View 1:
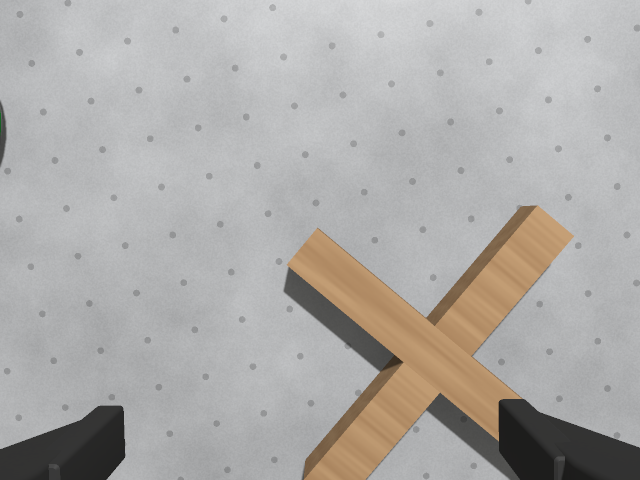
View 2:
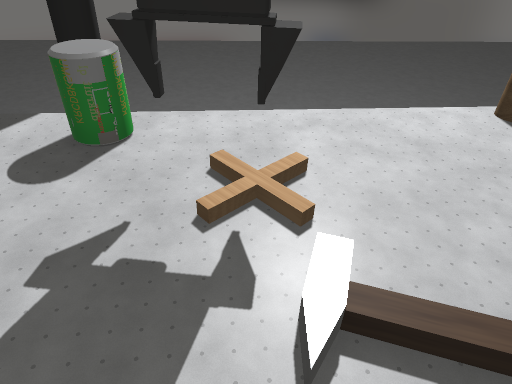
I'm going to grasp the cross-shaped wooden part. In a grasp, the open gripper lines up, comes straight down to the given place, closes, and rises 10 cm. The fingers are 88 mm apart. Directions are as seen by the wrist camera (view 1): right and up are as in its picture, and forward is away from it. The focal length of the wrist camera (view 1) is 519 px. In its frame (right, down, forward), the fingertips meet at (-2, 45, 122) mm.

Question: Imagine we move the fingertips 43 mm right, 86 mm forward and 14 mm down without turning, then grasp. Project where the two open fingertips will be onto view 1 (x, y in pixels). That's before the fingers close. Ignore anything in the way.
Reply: (311, 387) and (531, 384)

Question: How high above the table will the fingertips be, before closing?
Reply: 9 mm

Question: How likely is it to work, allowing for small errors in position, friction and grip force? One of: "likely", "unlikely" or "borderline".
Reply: borderline

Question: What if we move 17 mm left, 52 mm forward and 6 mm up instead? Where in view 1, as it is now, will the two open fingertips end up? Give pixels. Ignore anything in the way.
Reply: (132, 357) and (392, 352)
